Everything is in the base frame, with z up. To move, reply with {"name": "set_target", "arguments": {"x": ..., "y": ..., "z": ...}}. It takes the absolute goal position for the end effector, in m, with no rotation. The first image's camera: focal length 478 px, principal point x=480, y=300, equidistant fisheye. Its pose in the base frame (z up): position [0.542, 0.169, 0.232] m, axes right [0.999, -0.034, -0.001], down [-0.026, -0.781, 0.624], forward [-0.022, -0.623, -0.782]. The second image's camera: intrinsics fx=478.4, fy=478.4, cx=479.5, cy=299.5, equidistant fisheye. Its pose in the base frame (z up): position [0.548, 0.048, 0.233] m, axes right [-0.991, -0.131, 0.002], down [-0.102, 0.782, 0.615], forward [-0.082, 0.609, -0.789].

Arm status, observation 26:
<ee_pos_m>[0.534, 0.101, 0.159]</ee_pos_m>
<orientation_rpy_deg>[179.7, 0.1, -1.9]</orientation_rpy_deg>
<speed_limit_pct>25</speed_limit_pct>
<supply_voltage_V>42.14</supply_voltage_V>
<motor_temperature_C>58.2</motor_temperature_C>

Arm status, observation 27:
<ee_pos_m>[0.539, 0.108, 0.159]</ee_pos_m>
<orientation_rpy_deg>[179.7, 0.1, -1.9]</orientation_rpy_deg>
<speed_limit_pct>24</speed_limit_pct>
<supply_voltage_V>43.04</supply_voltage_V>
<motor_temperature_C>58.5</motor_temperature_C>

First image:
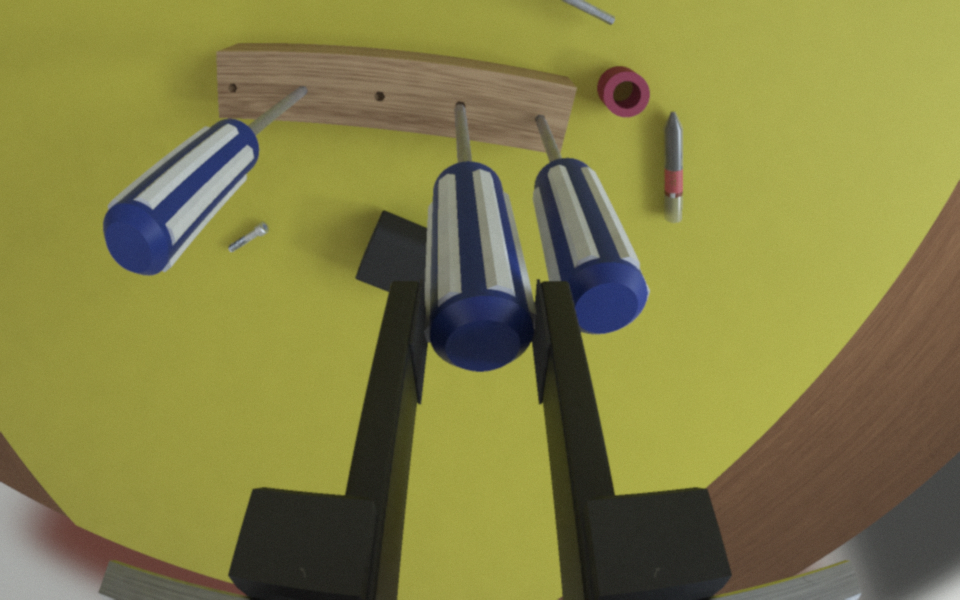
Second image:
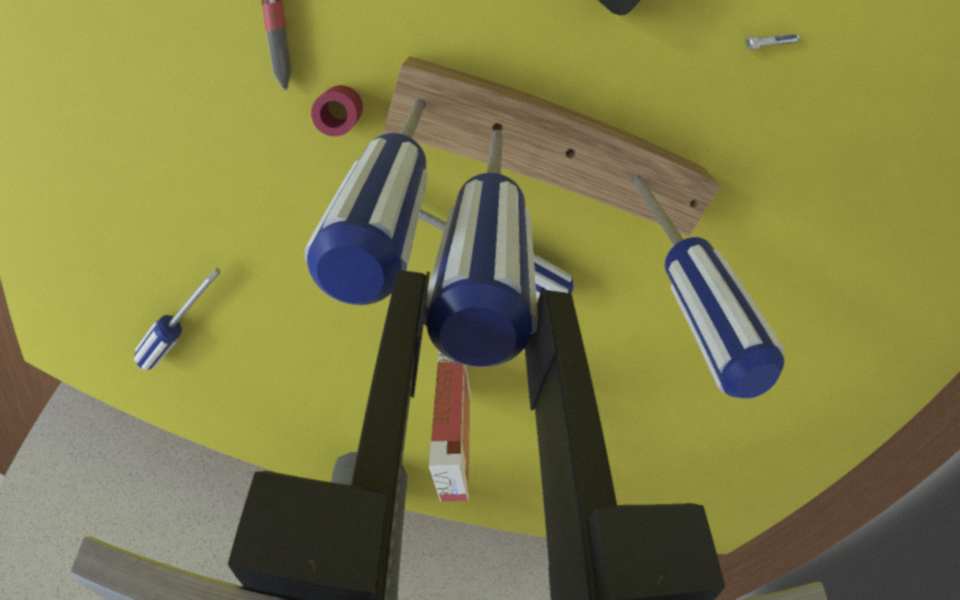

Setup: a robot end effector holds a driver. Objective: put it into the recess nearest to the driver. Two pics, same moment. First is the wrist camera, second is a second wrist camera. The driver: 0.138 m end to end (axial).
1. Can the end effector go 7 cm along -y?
{"name": "set_target", "arguments": {"x": 0.539, "y": 0.038, "z": 0.159}}

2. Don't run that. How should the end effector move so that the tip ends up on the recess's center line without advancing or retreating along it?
{"name": "set_target", "arguments": {"x": 0.539, "y": 0.107, "z": 0.159}}

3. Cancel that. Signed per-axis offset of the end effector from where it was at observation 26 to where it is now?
[0.005, 0.007, 0.000]
